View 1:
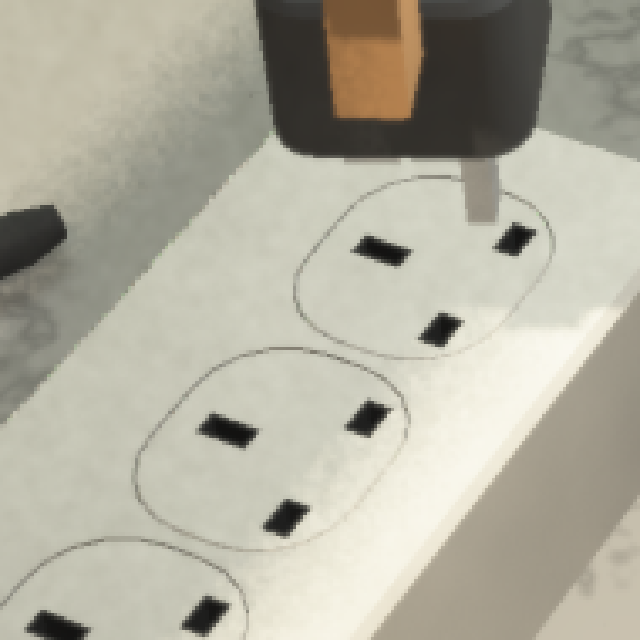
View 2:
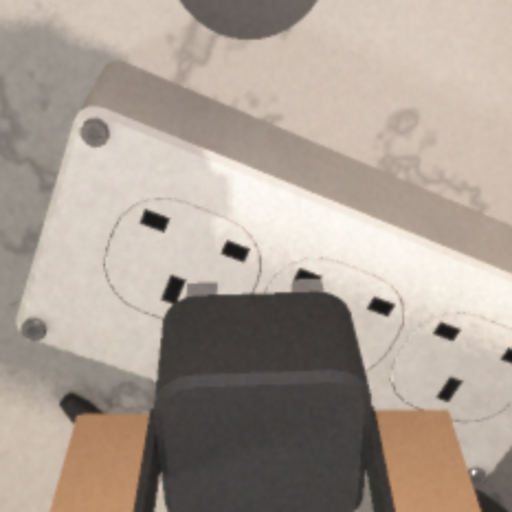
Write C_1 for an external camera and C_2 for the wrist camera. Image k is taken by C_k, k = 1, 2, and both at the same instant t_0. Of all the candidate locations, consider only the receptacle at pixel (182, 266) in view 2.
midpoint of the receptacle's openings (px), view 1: [424, 265]
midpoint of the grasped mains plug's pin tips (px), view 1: [426, 156]
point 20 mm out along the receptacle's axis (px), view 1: [414, 166]
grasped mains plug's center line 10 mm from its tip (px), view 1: [420, 104]
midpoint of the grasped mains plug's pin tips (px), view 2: [255, 325]
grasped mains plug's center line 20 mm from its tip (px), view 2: [258, 380]
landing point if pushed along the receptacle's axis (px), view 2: [254, 246]
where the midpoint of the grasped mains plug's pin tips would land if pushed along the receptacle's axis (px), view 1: [445, 353]

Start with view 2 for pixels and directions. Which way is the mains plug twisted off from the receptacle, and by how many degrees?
Counterclockwise, 24°

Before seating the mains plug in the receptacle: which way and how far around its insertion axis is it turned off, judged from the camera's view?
counterclockwise 24°

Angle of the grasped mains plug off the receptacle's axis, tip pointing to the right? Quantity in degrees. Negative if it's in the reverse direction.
-2

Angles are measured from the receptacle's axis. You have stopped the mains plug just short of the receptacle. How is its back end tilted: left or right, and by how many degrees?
Right, 2°

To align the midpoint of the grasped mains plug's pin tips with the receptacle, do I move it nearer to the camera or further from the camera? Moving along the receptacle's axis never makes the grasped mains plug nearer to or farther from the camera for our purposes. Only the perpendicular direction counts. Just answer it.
further

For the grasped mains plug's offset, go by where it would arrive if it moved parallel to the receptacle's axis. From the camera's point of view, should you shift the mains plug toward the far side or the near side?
The far side

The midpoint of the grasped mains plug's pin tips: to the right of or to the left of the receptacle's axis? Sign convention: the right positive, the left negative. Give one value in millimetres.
18

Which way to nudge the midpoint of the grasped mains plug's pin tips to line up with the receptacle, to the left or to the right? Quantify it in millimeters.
18 mm left
